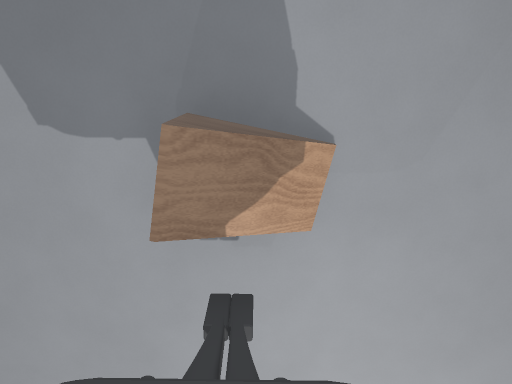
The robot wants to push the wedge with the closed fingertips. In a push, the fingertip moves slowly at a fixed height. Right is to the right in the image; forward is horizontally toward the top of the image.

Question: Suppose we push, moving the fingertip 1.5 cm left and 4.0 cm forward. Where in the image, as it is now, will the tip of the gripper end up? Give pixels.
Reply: (192, 218)

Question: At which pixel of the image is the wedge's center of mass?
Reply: (230, 178)

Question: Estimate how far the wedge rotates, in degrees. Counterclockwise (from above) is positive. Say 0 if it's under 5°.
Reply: -11

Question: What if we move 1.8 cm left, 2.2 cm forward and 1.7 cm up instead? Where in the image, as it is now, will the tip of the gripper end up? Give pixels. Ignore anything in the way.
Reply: (177, 282)

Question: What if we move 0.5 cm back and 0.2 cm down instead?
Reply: (232, 306)

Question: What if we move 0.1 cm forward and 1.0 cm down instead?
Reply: (233, 284)

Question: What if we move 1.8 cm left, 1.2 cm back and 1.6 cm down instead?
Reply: (198, 298)

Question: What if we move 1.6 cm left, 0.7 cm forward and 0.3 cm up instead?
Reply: (192, 291)

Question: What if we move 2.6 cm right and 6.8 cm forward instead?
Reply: (297, 149)
